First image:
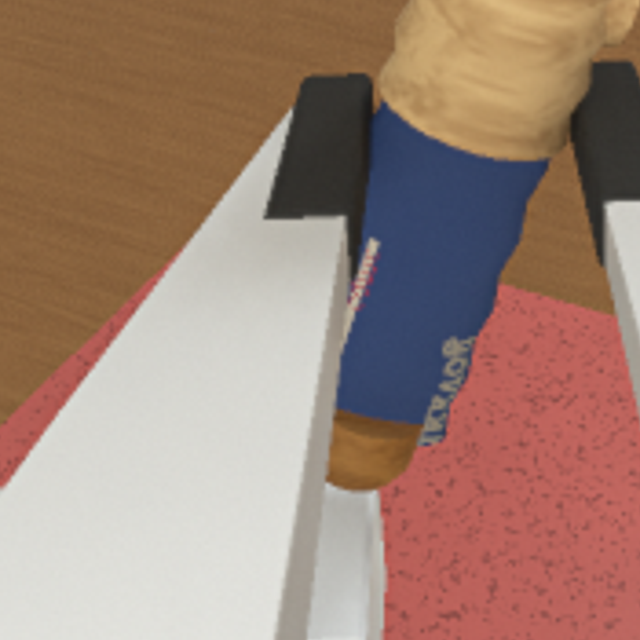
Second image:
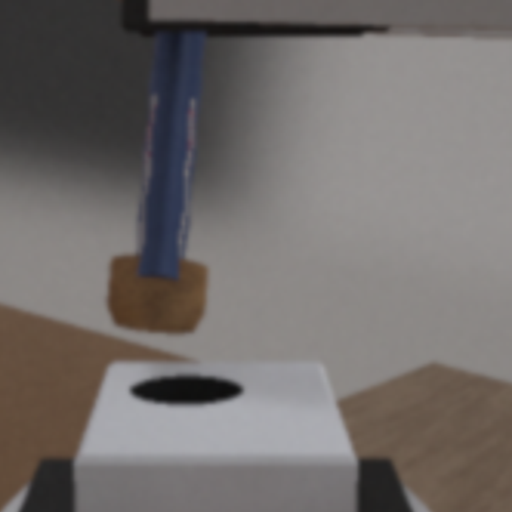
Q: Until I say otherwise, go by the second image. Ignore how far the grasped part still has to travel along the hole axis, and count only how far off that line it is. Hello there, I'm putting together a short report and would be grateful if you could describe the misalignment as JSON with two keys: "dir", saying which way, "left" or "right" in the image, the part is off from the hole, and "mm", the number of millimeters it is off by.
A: {"dir": "left", "mm": 4}

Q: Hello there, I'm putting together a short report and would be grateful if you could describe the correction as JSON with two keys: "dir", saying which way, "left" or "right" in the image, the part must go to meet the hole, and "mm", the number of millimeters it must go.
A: {"dir": "right", "mm": 4}

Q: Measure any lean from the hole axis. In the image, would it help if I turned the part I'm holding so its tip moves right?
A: Yes

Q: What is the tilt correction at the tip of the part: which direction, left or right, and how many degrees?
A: Right, 6°

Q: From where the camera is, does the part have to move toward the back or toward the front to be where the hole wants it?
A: front

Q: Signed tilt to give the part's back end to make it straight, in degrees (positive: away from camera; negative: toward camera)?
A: -20°
